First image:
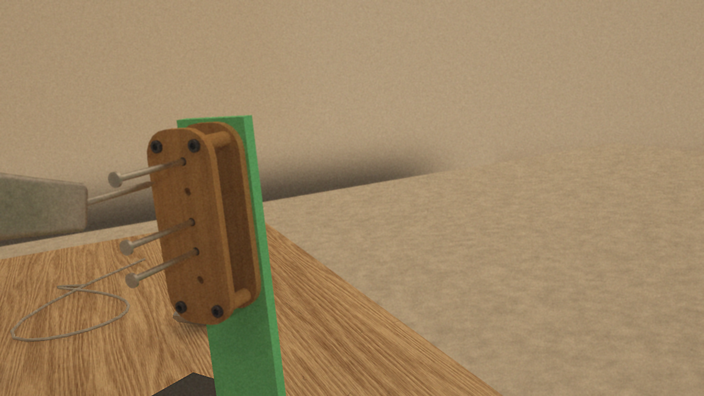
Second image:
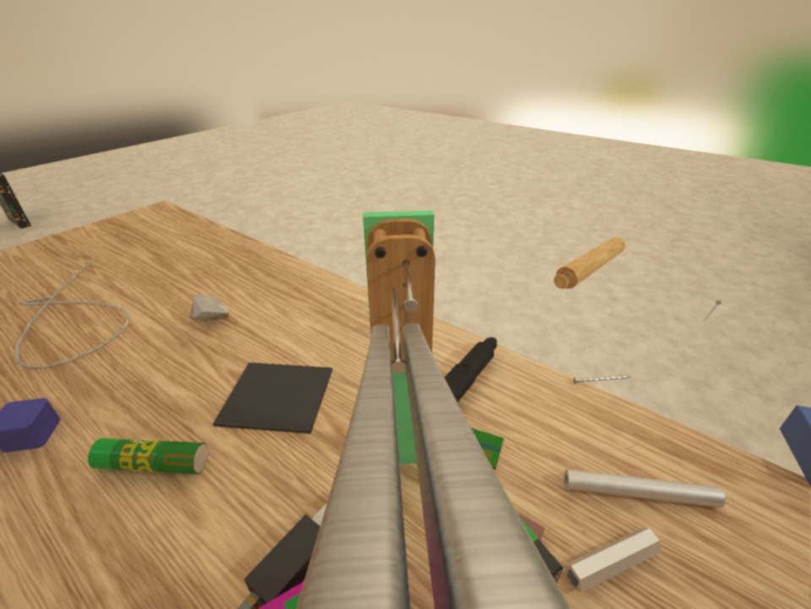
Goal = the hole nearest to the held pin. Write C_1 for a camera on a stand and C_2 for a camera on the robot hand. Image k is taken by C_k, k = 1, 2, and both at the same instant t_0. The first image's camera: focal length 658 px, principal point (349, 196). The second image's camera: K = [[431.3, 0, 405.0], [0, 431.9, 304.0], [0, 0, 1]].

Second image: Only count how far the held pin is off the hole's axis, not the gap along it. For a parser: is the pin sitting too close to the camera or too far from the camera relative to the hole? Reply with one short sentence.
It is too close to the camera.

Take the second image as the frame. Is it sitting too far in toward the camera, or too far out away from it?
Too far in toward the camera

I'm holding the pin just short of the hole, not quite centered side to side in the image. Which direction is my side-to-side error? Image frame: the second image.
Leftward.
